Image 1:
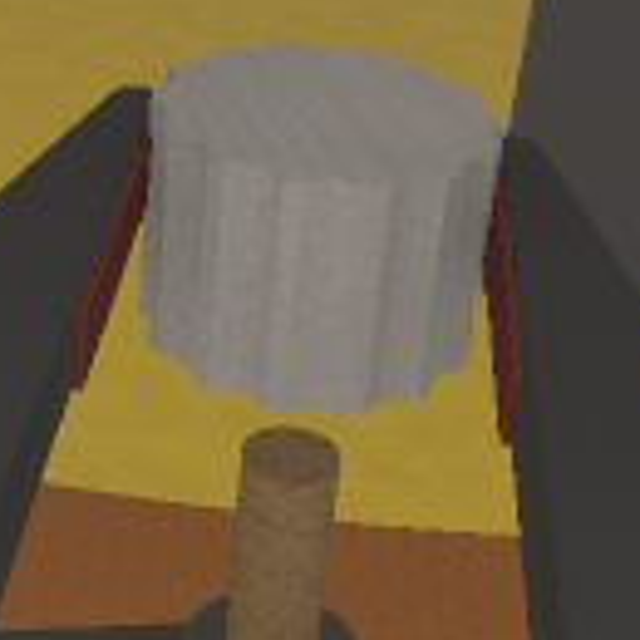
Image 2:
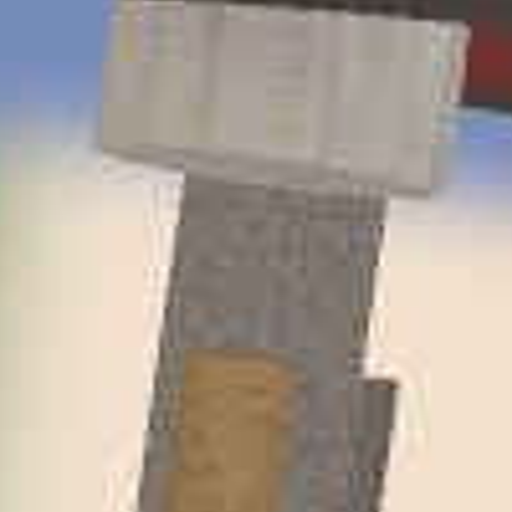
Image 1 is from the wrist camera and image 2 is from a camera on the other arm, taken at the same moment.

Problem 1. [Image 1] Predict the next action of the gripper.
It's lined up and straight, so slide it straight on.
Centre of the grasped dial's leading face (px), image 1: [306, 320]
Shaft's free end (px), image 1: [291, 454]
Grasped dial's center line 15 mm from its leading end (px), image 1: [323, 164]
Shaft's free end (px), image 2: [241, 355]
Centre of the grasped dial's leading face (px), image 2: [269, 173]
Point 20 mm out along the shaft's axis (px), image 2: [277, 105]
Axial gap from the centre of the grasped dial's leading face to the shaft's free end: 15 mm
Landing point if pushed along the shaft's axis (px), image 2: [242, 356]
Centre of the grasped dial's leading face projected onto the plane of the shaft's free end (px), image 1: [291, 455]
